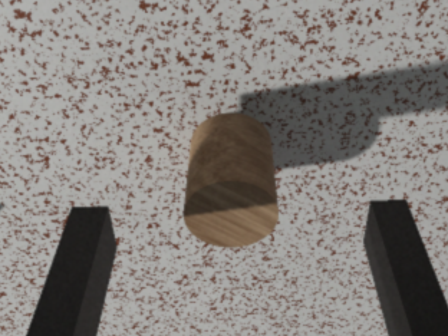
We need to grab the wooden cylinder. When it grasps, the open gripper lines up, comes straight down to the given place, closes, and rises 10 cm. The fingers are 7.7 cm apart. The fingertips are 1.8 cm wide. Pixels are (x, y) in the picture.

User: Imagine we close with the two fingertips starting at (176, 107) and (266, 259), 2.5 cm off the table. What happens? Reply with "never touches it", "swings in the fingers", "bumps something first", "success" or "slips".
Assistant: success
